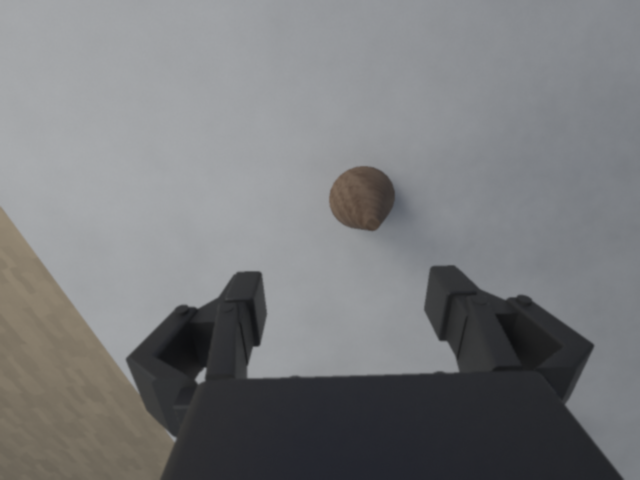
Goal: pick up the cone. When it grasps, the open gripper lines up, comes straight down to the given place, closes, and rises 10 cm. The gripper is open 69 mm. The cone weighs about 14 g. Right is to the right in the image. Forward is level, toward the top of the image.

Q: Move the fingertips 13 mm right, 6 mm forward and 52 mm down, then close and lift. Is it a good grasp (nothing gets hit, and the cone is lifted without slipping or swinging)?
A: Yes.

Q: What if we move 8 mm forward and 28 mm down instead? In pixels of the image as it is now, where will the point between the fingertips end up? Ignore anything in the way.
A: [341, 246]

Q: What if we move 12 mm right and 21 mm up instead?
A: [384, 324]

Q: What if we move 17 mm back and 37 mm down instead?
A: [338, 277]

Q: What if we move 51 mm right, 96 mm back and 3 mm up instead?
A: [432, 437]

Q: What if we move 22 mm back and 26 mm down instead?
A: [339, 297]

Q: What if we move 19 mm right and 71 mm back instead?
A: [376, 402]

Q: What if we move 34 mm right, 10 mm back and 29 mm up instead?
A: [445, 361]
